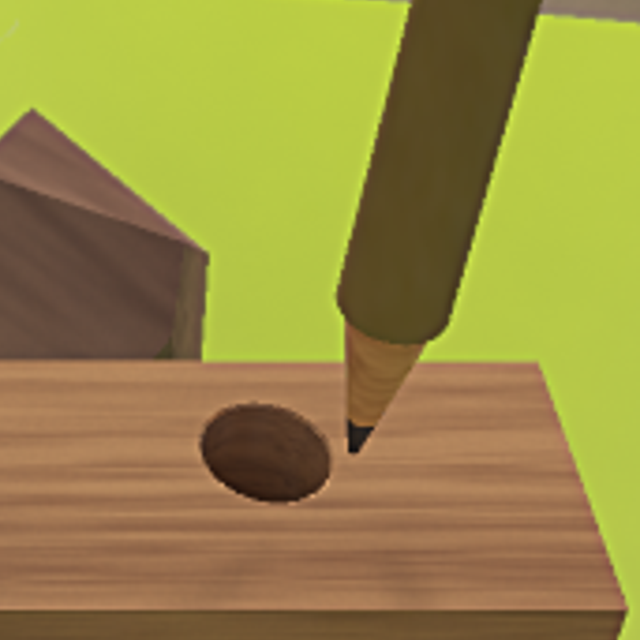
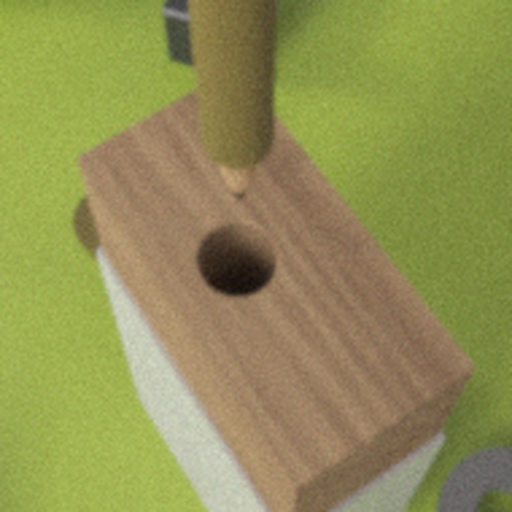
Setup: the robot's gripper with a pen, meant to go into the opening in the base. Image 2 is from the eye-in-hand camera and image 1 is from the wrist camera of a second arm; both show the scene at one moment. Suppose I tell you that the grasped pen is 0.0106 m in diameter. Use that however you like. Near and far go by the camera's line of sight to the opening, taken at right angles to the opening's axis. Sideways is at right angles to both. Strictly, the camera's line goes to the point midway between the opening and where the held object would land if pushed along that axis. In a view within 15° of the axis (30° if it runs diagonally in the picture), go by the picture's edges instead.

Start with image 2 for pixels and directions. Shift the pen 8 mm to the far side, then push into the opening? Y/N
No. That move goes the wrong way. Shift the pen 8 mm to the near side. Then guide it straight in.
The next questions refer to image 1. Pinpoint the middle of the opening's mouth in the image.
[266, 452]
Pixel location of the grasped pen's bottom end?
[353, 450]
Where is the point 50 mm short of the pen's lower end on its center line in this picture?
[461, 56]
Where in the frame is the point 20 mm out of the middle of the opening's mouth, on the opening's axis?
[301, 308]
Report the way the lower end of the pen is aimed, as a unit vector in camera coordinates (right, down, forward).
[-0.03, 0.78, 0.63]
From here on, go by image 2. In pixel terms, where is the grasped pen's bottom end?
[239, 197]
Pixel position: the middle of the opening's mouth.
[237, 258]
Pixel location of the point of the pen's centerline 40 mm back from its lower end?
[234, 59]
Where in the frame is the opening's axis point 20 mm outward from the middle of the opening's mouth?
[236, 203]
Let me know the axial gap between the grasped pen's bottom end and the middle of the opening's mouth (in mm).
5 mm
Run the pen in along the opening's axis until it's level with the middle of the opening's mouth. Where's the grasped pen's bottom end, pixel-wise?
[240, 211]
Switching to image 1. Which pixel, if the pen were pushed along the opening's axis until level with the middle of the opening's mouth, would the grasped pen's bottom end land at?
[343, 488]
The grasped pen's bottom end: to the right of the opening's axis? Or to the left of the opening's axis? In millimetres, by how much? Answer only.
Right, 8 mm
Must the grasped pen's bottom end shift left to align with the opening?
Yes
